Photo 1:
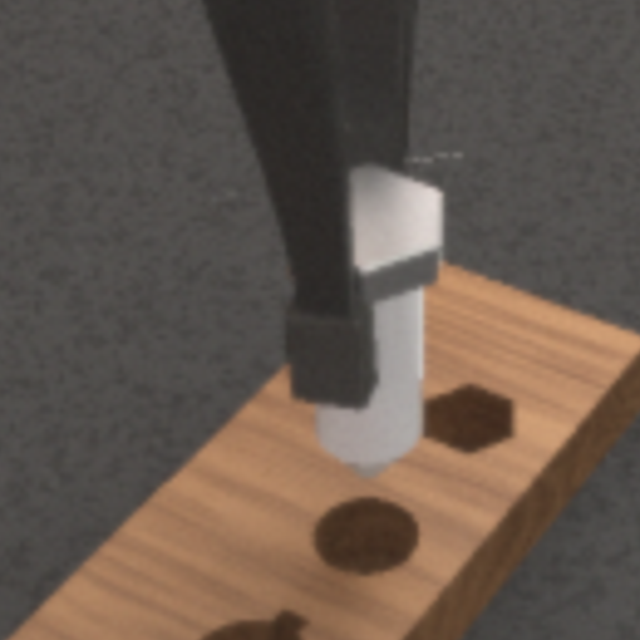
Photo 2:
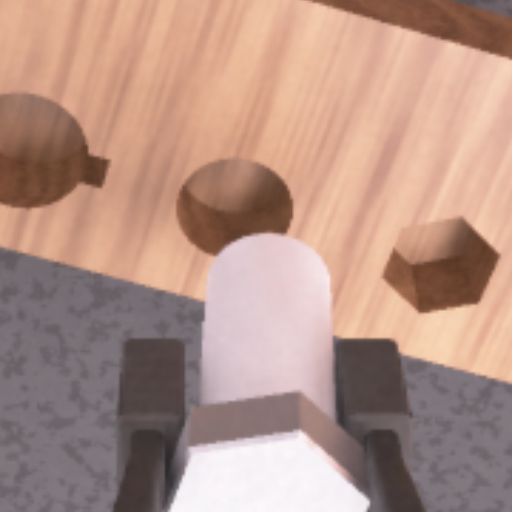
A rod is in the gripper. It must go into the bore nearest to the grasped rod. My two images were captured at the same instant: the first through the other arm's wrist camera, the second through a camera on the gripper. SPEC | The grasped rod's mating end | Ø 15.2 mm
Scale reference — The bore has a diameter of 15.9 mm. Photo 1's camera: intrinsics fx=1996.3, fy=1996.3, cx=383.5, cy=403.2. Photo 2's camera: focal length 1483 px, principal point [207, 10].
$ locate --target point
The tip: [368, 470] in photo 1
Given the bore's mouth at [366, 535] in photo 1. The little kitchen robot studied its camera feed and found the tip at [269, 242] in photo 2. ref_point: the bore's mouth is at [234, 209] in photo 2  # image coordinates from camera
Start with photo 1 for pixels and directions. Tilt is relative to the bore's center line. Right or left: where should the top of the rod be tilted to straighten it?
left
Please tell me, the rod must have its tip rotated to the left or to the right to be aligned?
To the right.
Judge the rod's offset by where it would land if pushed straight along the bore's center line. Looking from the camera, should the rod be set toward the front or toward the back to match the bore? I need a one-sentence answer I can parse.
It should be set toward the front.
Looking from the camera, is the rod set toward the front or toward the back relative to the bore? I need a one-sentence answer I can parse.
It is set toward the back.
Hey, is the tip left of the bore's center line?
No
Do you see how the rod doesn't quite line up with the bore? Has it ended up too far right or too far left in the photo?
It's ended up too far right.
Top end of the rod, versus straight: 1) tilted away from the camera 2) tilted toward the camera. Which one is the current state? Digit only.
2
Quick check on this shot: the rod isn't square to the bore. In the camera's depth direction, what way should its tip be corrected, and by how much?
Toward the camera, 2°
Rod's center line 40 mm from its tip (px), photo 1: [366, 261]
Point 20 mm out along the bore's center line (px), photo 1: [360, 437]
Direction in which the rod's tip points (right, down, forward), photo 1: [0.00, 0.72, 0.70]
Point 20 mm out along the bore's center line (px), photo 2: [233, 294]
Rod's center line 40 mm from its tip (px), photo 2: [265, 460]
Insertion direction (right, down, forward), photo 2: [0.02, -0.40, 0.92]
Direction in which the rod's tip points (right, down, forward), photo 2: [0.05, -0.43, 0.90]
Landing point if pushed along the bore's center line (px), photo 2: [268, 206]
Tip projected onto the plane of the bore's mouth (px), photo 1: [371, 513]
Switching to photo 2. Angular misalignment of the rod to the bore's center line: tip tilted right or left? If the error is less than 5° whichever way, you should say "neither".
neither
